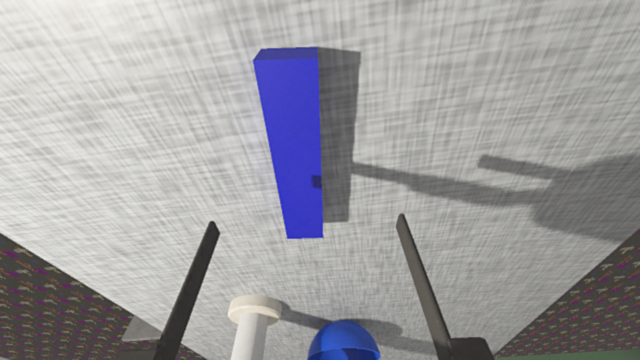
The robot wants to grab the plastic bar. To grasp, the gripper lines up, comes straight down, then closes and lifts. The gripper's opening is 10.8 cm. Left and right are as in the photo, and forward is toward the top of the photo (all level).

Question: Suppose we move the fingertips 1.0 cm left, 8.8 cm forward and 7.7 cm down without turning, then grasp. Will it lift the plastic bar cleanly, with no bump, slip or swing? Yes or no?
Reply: No

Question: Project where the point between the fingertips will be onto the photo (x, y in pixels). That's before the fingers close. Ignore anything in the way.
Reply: (287, 31)

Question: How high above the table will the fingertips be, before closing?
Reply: 1.2 cm

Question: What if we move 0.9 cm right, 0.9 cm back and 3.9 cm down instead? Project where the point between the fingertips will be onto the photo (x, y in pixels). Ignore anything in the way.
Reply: (320, 190)

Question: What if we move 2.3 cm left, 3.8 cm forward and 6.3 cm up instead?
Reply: (223, 307)
